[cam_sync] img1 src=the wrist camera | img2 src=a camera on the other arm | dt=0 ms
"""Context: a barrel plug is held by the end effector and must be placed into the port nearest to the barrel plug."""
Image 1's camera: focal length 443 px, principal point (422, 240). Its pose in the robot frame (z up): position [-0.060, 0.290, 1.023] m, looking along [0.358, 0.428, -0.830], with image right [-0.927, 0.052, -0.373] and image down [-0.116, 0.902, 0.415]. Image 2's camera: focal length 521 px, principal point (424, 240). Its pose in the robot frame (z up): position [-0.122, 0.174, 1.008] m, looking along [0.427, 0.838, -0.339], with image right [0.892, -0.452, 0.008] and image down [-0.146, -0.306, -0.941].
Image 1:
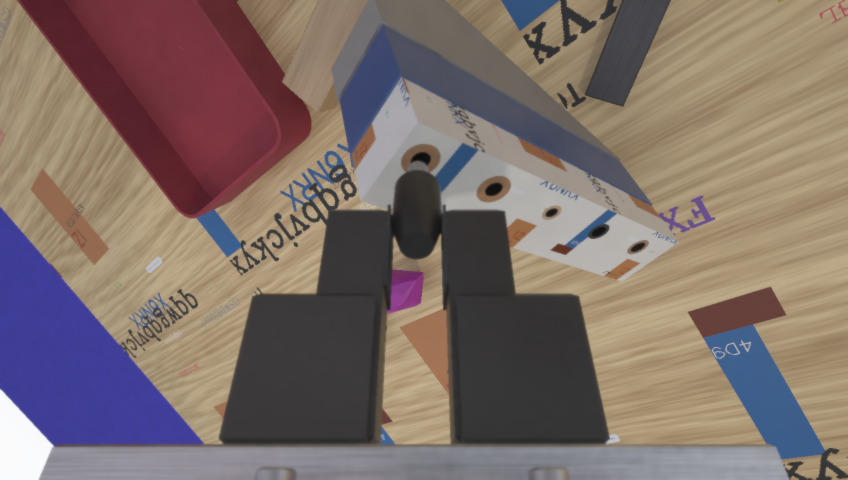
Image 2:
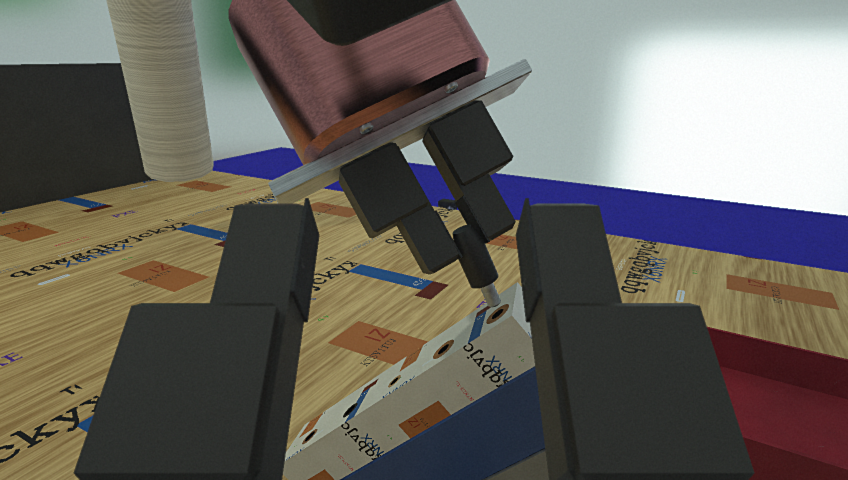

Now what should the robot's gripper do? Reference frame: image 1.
Swing the barrel plug's tail end 9° right and 16° away from the camera, pivoting on its tip. Shift the barrel plug 1.5 mm right and 0.6 mm away from the camera. Then push it straight in.
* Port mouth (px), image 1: (420, 160)
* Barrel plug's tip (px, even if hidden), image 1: (417, 168)
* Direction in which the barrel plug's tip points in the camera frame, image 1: [0.00, -0.62, 0.79]
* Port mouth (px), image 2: (497, 313)
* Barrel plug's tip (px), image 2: (495, 304)
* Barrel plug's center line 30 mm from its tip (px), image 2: (465, 237)
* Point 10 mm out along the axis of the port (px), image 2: (481, 294)
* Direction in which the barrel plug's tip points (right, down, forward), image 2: [0.41, 0.87, 0.27]
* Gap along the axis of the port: 3.5 mm
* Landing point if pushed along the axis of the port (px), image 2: (500, 311)
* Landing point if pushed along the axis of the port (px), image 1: (415, 160)
